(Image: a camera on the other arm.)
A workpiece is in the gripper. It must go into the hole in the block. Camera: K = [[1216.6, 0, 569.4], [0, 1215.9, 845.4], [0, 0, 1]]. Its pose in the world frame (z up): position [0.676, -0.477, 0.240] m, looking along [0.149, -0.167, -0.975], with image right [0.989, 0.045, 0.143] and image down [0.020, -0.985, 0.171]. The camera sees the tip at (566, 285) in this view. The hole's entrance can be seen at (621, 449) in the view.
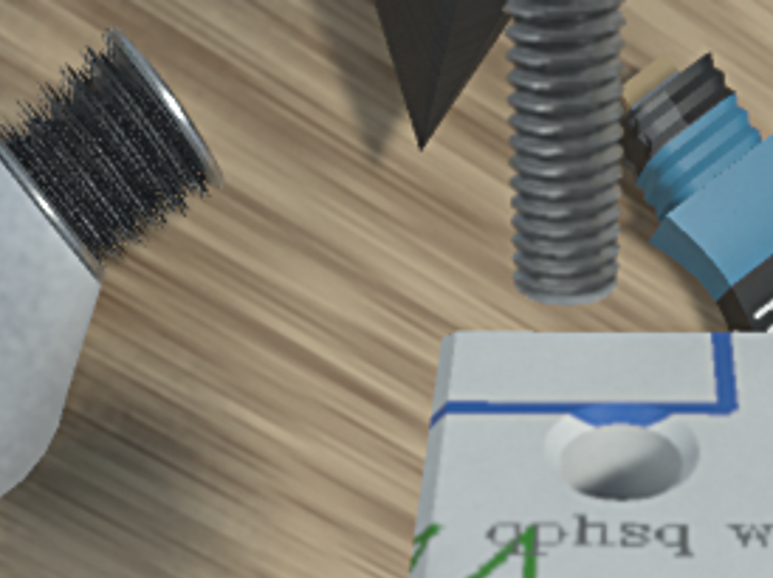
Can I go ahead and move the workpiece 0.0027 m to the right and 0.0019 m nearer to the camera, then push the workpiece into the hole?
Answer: No. Swing the workpiece's rear end 9 deg nearer to the camera, pivoting on its tip. Then make that move, and slide it straight in.
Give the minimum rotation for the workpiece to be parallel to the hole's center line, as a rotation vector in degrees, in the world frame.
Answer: [9, 0, 2]
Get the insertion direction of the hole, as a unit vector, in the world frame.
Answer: [0.14, -0.70, -0.70]
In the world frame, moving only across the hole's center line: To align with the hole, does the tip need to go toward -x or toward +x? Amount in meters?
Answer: +x, 0.0025 m
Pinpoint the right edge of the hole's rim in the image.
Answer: (683, 450)
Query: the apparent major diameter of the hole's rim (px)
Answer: 125 px
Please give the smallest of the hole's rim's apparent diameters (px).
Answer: 79 px
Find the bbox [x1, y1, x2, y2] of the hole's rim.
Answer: [559, 411, 683, 490]
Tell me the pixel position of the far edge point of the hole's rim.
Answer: (620, 411)
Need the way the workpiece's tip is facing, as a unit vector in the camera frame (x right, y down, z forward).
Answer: [0.00, 0.69, 0.72]
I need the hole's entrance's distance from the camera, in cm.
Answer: 6.5 cm
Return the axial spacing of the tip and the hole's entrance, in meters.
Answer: 0.0076 m
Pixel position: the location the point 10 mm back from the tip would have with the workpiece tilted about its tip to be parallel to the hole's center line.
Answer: (562, 45)
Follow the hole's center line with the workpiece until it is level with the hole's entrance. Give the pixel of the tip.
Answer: (567, 426)
